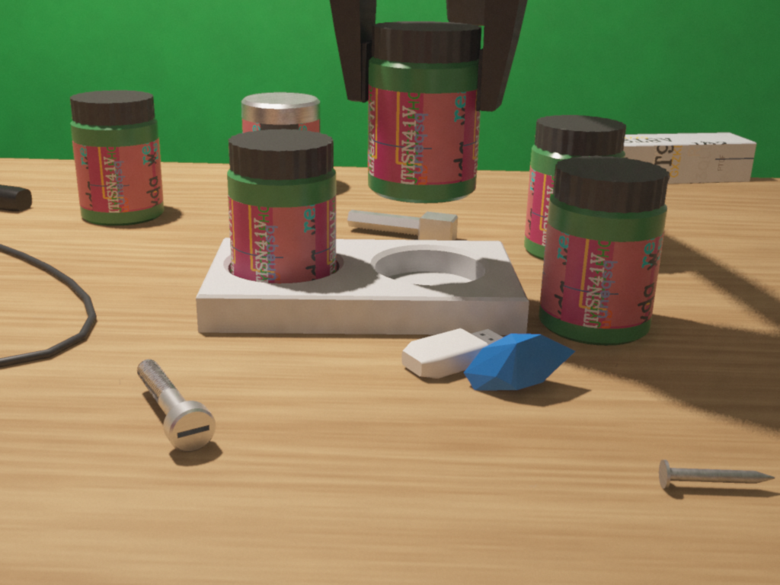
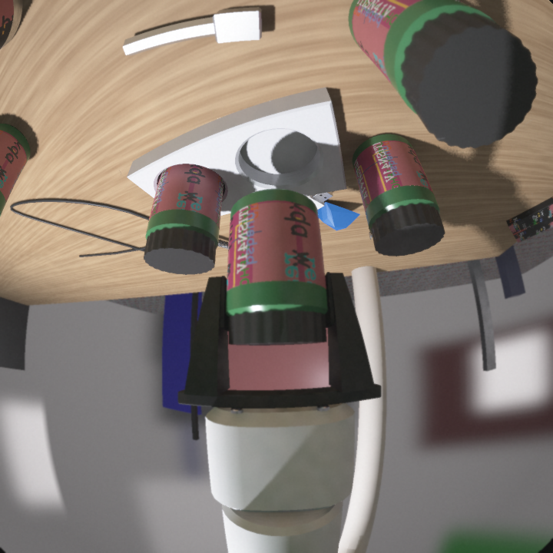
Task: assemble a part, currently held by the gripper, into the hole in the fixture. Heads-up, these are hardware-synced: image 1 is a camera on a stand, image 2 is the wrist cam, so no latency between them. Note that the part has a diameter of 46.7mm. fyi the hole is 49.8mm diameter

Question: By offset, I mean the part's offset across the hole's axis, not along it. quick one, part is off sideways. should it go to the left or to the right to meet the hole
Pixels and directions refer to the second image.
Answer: to the right

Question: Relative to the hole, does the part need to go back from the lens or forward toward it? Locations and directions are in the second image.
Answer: Forward toward the lens, 3.4 mm.

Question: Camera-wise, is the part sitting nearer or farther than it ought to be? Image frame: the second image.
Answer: farther

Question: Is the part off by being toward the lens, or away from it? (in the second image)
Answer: Away from the lens, 3.4 mm.
